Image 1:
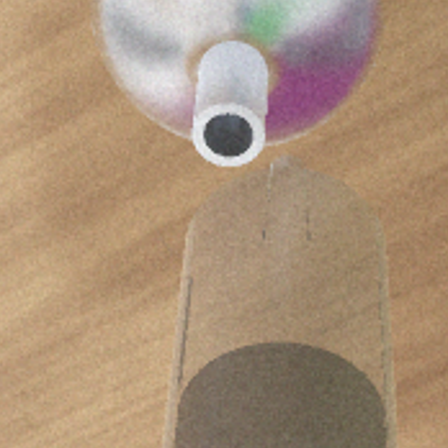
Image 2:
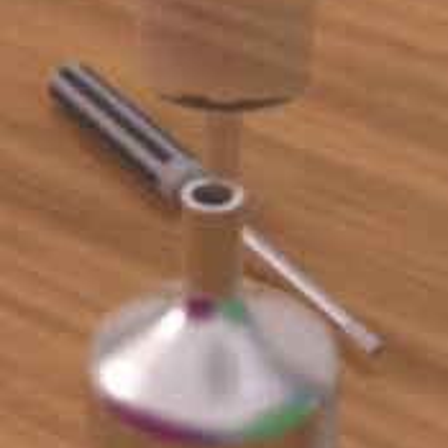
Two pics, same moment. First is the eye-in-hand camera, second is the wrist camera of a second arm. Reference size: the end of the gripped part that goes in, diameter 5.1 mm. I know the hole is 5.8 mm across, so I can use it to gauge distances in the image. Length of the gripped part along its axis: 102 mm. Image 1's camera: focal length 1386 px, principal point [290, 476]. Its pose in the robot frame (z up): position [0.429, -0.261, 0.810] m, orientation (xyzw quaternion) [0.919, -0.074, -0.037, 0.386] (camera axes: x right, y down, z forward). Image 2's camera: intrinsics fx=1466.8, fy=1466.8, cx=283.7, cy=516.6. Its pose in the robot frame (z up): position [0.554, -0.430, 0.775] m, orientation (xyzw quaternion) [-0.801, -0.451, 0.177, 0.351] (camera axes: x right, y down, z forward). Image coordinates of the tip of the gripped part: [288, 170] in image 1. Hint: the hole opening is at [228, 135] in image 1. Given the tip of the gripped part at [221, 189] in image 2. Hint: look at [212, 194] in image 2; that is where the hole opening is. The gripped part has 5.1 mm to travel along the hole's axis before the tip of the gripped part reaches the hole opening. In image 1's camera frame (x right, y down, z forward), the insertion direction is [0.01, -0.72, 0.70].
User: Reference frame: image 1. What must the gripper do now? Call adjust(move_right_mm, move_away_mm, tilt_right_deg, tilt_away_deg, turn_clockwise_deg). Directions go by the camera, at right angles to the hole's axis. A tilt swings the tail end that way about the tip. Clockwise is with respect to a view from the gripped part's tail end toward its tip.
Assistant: adjust(-7.0, -0.9, 0, 1, 0)
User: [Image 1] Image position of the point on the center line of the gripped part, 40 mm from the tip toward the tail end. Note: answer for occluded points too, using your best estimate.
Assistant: [281, 403]
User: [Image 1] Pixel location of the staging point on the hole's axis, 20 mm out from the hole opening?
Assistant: [220, 238]
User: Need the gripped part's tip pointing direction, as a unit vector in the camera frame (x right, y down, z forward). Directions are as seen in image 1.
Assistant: [0.01, -0.70, 0.71]
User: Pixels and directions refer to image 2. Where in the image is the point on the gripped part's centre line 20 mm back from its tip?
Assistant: [225, 39]
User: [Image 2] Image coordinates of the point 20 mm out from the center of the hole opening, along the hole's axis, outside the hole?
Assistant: [212, 53]
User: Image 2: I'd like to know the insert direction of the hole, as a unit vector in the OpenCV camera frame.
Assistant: [-0.03, 0.72, 0.69]
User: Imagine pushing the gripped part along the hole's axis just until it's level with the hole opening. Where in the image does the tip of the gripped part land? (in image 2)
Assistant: [221, 223]
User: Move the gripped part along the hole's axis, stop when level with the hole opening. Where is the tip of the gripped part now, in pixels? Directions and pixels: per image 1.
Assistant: [288, 145]
